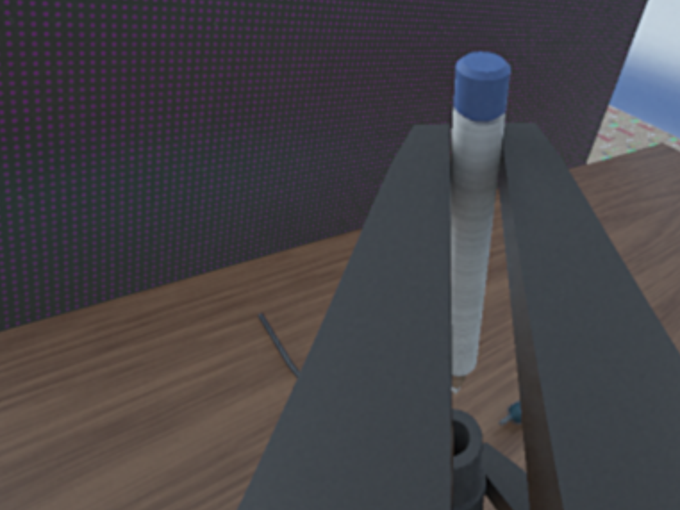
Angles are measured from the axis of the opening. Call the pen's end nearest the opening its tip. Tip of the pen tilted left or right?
Left
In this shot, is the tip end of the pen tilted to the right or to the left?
It's tilted to the left.
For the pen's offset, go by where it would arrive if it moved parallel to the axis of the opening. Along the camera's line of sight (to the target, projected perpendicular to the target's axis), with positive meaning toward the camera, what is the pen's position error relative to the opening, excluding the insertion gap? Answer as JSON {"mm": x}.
{"mm": -4.1}
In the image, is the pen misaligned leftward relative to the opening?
No
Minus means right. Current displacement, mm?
-1.2 mm
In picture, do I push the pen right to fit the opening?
No
